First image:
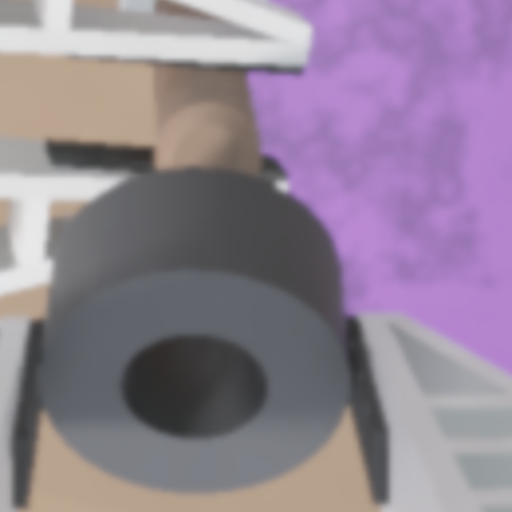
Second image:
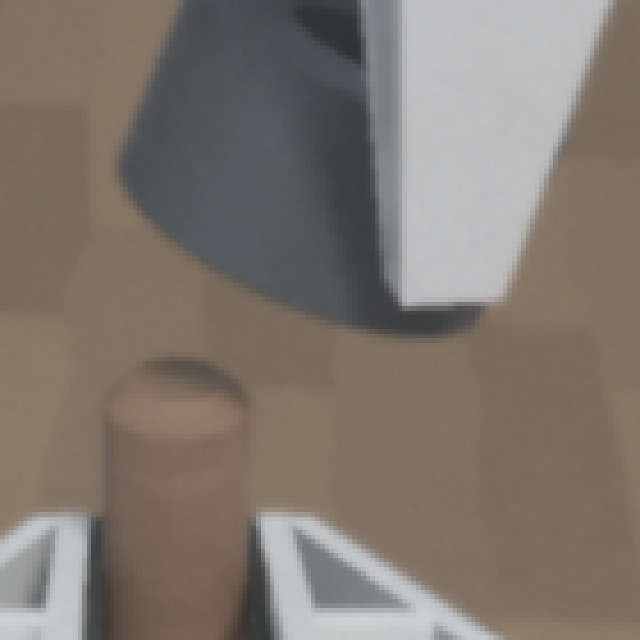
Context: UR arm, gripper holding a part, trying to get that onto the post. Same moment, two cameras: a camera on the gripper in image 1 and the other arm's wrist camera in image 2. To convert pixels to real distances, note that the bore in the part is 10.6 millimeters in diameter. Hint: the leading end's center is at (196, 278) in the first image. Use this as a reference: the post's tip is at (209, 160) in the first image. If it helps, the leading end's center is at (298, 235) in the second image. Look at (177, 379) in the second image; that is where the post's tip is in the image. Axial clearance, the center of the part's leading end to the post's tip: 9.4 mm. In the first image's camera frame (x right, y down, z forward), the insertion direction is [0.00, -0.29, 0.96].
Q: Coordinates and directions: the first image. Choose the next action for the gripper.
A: Tilt the part's rear end 3.5 degrees right and 20.8 degrees toward the camera, pivoting on its leading end. Shift the part 1.8 mm right and 6.6 mm toward the camera. Then guide it straight on.
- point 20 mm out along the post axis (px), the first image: (217, 241)
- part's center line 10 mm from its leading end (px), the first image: (194, 369)
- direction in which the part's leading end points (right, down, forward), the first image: [0.03, -0.61, 0.79]
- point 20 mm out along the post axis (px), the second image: (180, 55)
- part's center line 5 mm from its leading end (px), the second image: (333, 158)
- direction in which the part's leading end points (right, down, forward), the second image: [-0.36, 0.85, 0.39]
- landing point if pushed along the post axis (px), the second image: (293, 382)
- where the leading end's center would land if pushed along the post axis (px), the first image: (193, 238)
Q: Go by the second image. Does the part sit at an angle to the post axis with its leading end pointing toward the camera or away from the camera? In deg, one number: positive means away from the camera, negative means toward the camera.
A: -1.9
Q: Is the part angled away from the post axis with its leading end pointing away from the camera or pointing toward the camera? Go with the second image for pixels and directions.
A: toward
